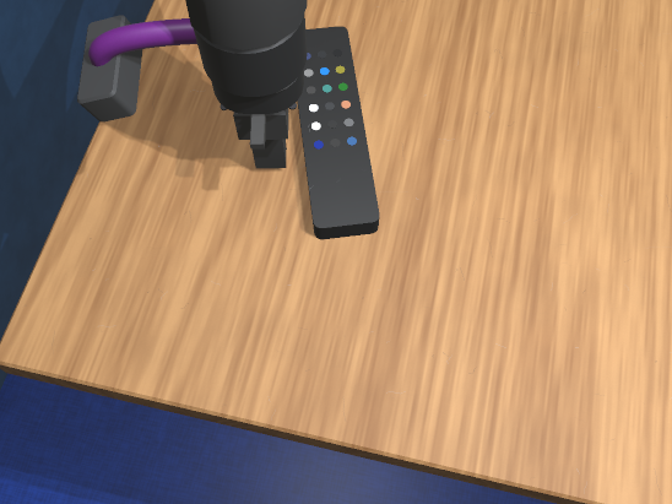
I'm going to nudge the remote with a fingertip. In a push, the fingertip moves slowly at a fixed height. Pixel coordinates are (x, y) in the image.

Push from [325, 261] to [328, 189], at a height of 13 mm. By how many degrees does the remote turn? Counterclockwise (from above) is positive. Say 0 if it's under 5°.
0
